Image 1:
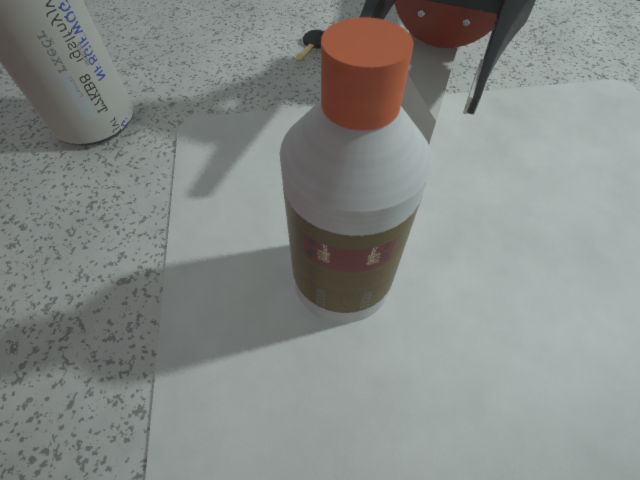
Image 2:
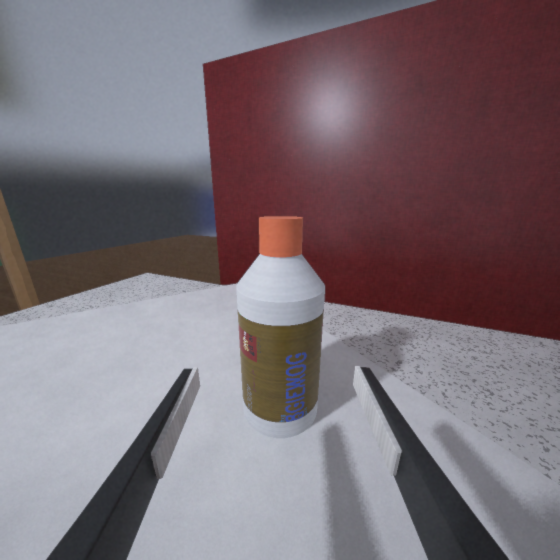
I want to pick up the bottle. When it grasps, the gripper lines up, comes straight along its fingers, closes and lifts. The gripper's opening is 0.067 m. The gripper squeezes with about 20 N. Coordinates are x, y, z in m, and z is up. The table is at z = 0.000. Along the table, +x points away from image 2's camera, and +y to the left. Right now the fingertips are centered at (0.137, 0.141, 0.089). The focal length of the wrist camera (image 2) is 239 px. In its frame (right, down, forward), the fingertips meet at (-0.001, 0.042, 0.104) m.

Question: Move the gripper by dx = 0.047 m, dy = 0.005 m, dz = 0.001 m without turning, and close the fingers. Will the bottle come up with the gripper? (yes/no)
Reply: no
